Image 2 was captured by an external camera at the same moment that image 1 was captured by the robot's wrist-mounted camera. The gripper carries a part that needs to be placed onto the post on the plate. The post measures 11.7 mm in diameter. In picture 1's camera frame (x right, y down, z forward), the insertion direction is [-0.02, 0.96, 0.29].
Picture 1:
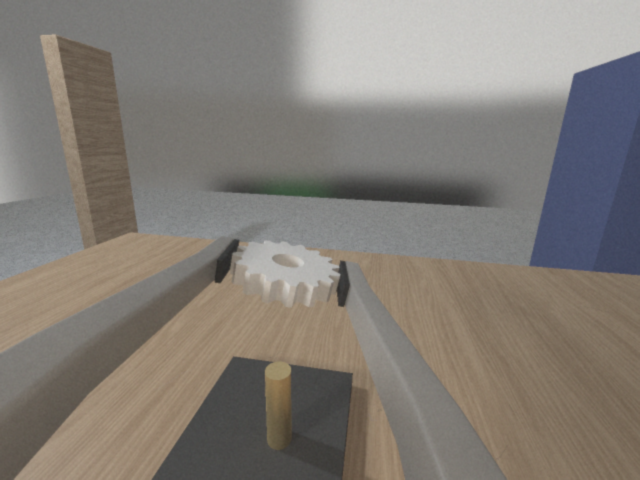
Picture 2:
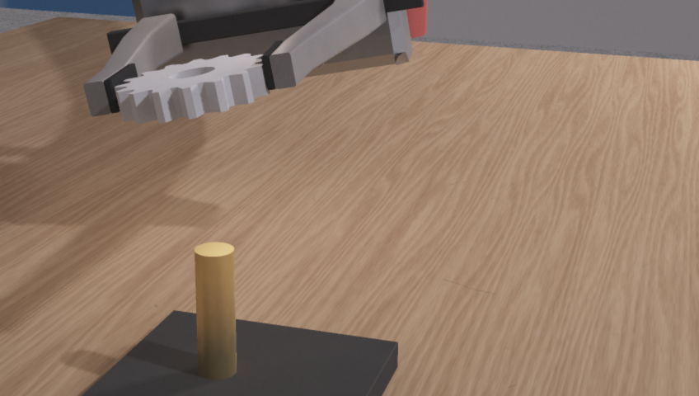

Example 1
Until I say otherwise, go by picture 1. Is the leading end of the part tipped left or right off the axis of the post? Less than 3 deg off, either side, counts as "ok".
left
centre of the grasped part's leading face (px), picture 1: [284, 278]
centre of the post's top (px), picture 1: [278, 370]
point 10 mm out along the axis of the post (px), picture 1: [277, 351]
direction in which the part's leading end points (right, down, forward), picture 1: [-0.21, 0.94, 0.28]
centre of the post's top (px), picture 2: [214, 249]
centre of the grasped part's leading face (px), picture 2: [198, 101]
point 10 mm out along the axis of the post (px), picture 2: [213, 217]
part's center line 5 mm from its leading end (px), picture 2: [194, 84]
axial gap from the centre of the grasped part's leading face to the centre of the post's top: 44.9 mm
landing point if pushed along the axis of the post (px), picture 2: [202, 250]
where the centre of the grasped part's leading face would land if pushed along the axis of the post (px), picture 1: [285, 368]
